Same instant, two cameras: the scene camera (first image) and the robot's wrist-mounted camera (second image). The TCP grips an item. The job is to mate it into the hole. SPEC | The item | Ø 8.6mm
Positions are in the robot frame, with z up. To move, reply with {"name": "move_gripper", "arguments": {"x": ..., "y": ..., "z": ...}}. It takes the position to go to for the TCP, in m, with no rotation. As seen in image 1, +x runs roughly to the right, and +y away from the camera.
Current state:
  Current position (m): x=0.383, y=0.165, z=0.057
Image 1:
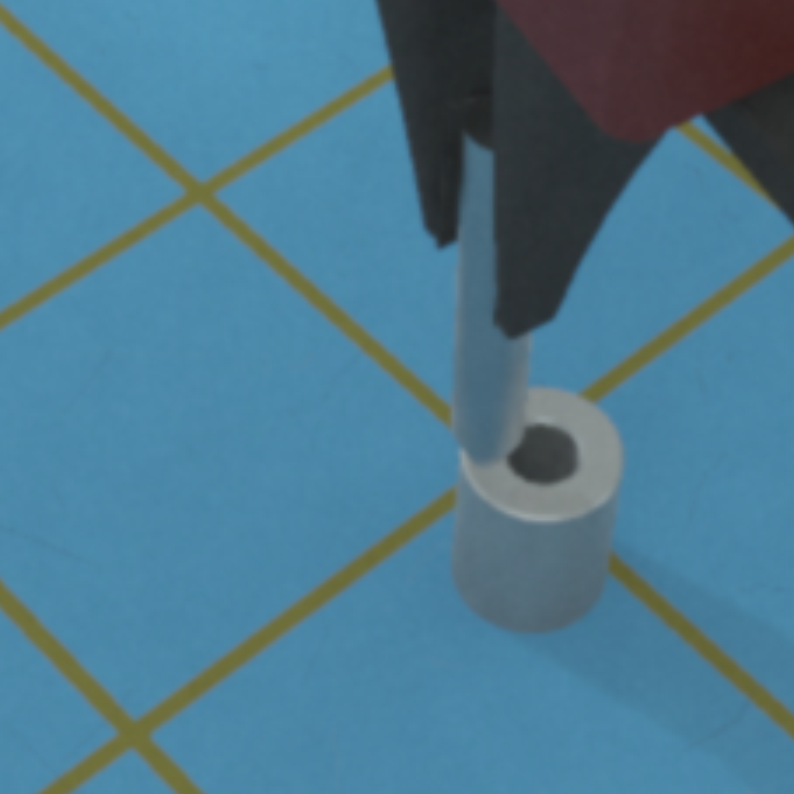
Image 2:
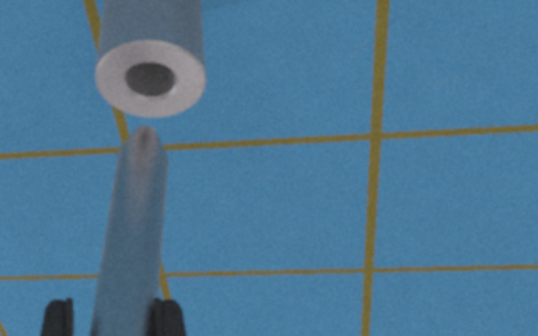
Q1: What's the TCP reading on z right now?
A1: 0.057
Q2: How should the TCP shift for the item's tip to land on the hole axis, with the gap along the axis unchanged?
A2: {"name": "move_gripper", "arguments": {"x": 0.390, "y": 0.169, "z": 0.057}}
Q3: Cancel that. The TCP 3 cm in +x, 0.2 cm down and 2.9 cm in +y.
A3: {"name": "move_gripper", "arguments": {"x": 0.413, "y": 0.194, "z": 0.055}}
